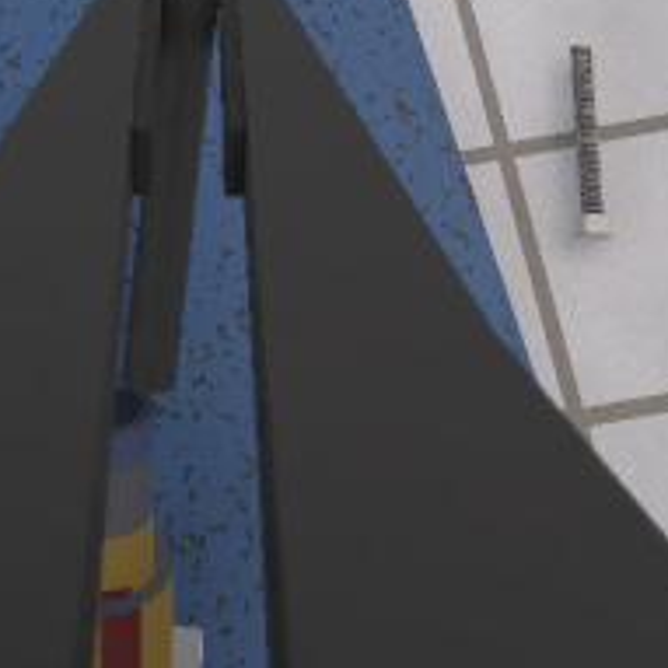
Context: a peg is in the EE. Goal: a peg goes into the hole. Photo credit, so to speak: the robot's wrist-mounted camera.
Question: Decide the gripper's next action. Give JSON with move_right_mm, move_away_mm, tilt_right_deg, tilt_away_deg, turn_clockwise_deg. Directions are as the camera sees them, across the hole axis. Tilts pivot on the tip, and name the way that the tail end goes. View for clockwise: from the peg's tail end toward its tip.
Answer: {"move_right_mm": -4.5, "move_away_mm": -0.9, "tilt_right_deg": -6, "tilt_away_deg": -7, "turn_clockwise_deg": 0}
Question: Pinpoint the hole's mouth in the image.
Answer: (106, 407)
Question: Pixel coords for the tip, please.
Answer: (148, 380)
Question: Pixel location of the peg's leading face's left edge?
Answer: (120, 378)
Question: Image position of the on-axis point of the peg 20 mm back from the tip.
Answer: (168, 197)
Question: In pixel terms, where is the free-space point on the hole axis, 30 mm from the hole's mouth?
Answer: (103, 143)
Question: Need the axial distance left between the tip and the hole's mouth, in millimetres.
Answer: 2.5 mm
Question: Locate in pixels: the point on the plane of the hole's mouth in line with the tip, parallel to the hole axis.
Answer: (148, 400)
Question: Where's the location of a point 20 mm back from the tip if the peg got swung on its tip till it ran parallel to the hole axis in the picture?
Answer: (147, 207)
